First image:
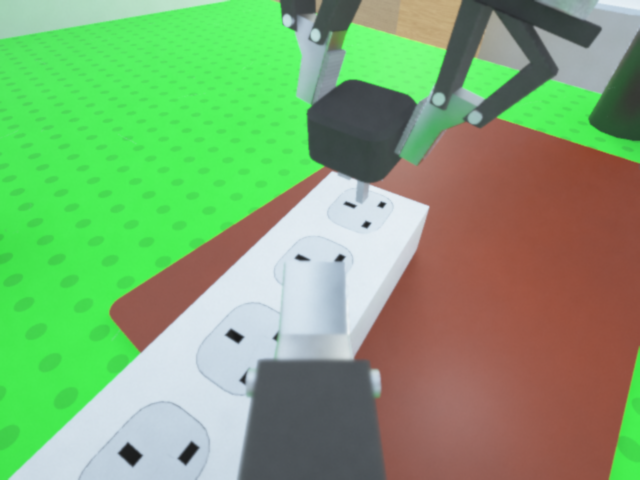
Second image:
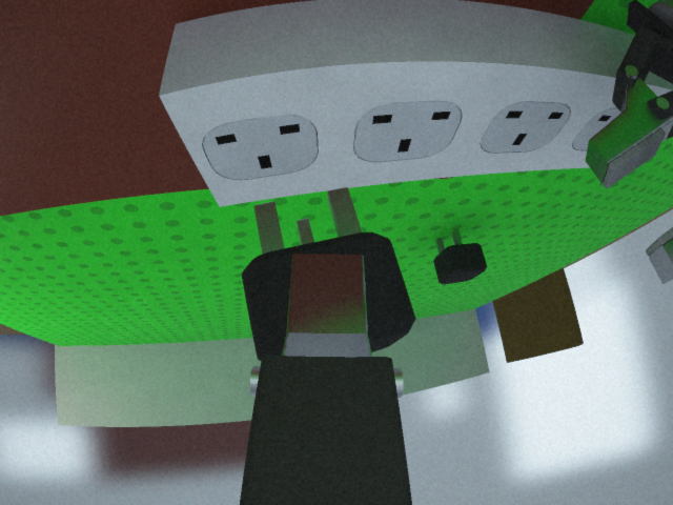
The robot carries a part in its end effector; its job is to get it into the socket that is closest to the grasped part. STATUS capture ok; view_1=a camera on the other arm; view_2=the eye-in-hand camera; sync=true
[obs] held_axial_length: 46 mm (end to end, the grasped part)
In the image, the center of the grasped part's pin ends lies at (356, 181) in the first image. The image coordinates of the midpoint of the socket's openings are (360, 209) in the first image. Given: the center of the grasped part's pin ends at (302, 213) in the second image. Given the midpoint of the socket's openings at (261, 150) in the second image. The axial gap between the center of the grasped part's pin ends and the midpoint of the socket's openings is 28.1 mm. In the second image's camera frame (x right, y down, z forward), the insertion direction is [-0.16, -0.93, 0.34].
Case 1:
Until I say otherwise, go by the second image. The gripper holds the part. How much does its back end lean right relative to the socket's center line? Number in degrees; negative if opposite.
5
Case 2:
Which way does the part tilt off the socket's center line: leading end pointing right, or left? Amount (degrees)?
5 degrees left
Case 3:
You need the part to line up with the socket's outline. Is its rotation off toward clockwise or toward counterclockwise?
It's off toward clockwise.
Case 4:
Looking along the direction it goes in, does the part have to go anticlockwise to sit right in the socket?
Yes
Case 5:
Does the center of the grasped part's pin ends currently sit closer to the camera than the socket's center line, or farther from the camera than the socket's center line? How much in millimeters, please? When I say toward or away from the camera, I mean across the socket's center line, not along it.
1.4 mm closer
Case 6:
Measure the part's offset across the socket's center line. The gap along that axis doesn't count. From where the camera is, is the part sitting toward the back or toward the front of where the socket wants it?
front
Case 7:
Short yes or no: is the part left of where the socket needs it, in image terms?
No
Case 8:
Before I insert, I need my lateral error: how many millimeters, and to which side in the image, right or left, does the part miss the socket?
11.4 mm, right
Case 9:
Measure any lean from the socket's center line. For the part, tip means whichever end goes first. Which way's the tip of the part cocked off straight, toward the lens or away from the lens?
Away
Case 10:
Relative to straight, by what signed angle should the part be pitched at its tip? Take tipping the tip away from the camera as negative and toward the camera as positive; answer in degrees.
+2°
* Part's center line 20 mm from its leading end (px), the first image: (359, 151)
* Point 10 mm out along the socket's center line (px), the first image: (362, 196)
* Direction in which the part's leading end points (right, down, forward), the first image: [0.01, 0.64, 0.77]
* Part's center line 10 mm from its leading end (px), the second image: (308, 241)
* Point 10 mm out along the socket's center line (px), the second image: (263, 173)
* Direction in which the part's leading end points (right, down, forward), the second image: [-0.25, -0.90, 0.36]
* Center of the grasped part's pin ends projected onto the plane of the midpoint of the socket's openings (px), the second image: (293, 144)
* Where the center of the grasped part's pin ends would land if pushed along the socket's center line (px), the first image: (352, 219)
